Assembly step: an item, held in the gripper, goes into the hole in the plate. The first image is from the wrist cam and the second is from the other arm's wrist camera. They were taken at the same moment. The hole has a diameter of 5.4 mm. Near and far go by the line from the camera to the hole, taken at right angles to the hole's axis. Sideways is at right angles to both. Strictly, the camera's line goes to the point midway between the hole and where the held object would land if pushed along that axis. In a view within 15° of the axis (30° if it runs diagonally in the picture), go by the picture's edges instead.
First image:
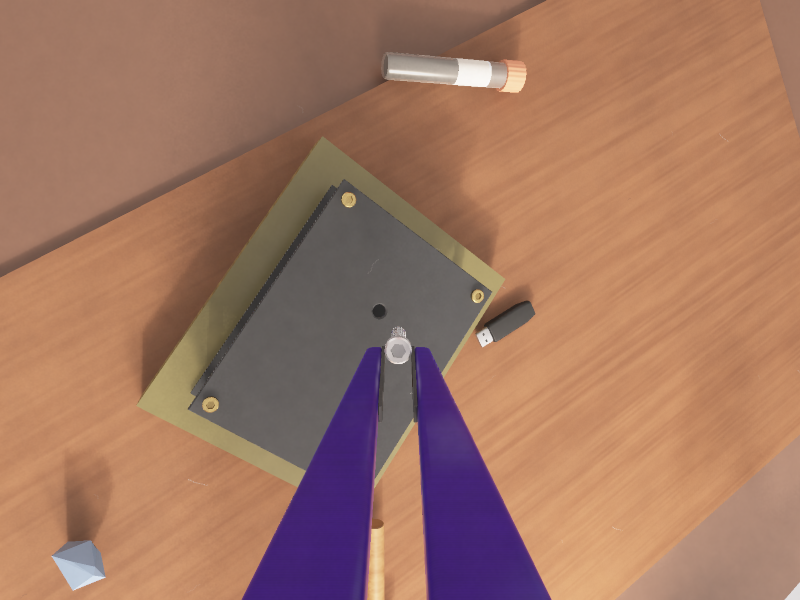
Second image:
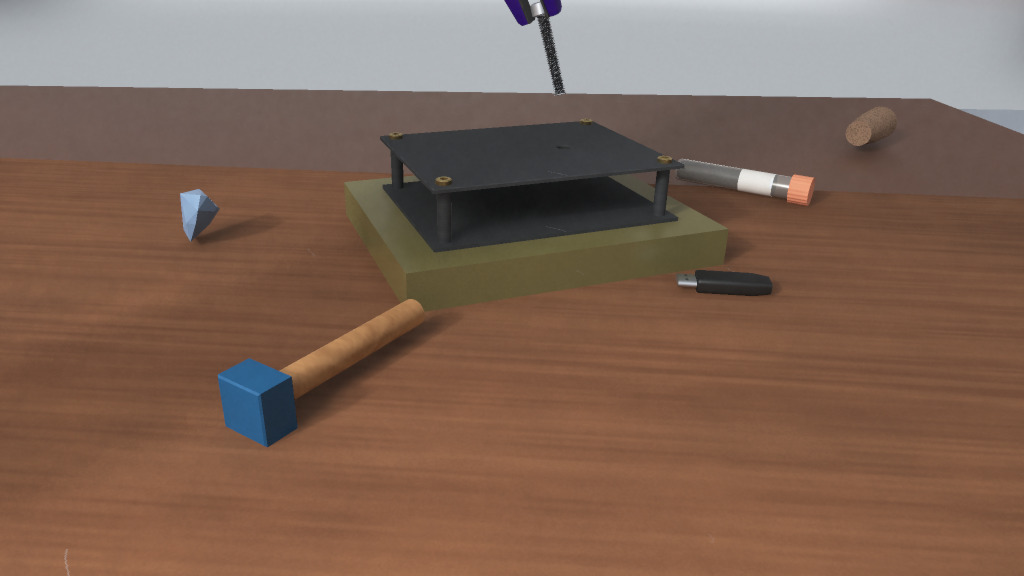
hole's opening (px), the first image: (379, 311)
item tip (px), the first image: (398, 333)
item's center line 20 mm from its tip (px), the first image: (398, 342)
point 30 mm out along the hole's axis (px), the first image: (406, 322)
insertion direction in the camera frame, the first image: [-0.33, -0.10, 0.94]
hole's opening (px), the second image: (563, 146)
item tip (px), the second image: (560, 94)
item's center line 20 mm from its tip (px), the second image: (548, 42)
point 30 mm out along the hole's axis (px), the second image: (567, 71)
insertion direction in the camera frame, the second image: [-0.02, 0.91, 0.42]
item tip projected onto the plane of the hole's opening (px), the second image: (557, 149)
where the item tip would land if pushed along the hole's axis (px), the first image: (380, 324)
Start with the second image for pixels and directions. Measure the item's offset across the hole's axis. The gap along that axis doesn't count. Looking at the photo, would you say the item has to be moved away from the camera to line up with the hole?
Yes
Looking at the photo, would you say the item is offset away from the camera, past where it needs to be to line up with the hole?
No
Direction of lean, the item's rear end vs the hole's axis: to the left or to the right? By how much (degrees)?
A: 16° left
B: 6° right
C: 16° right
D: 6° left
A
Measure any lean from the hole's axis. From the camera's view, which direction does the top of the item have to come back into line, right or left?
Right
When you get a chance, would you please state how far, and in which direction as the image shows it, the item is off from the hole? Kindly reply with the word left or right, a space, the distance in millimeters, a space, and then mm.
left 2.3 mm
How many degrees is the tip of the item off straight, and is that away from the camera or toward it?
11°, toward the camera
